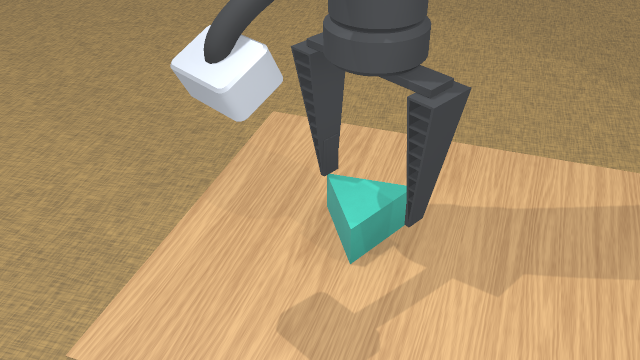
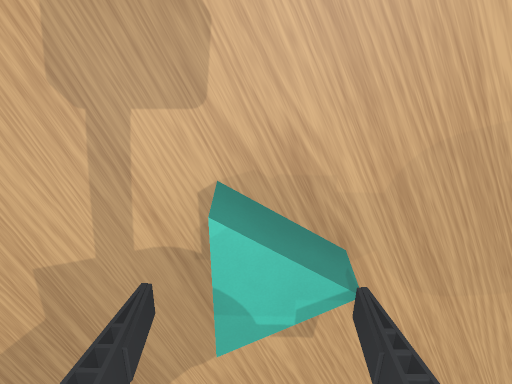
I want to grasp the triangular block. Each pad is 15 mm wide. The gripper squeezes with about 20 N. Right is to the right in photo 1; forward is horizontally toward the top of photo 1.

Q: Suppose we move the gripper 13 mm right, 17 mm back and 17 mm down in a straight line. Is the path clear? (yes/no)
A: no
